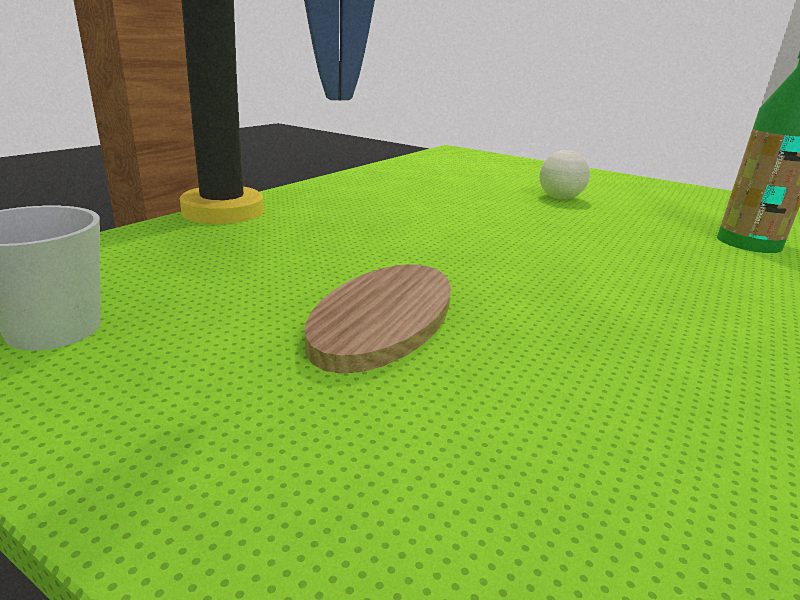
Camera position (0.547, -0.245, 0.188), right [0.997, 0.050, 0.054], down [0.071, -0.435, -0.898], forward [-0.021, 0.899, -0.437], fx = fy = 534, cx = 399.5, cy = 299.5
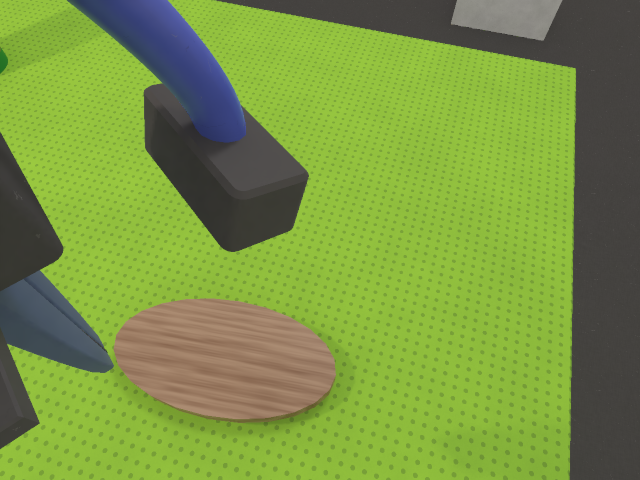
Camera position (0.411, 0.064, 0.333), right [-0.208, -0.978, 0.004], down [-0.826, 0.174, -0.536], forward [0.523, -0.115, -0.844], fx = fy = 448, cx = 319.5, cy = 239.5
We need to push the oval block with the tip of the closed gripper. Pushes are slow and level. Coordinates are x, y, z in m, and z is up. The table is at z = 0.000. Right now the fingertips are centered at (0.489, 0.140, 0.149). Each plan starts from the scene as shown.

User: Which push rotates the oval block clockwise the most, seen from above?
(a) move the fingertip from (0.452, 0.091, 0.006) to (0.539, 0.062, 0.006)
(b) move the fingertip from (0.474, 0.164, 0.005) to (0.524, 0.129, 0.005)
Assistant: (b)

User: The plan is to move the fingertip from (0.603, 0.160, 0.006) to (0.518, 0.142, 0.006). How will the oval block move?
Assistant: It slides, and turns counterclockwise by about 30° (seen from above).

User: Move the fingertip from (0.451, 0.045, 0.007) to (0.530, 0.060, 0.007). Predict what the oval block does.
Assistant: It slides, and turns counterclockwise by about 25° (seen from above).

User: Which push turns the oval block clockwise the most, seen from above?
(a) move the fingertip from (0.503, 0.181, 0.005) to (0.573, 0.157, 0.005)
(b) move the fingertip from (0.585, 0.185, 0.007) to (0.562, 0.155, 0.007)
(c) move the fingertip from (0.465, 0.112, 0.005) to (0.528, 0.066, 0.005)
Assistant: (a)

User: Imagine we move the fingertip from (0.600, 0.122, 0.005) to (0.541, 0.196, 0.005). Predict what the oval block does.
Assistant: It slides, and turns counterclockwise by about 20° (seen from above).

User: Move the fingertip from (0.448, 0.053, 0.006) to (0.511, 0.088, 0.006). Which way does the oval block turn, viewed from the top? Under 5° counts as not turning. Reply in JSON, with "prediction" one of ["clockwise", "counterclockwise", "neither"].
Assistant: {"prediction": "counterclockwise"}

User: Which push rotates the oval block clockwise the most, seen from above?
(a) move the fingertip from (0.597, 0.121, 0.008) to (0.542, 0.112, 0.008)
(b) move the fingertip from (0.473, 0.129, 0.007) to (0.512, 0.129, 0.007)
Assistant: (b)
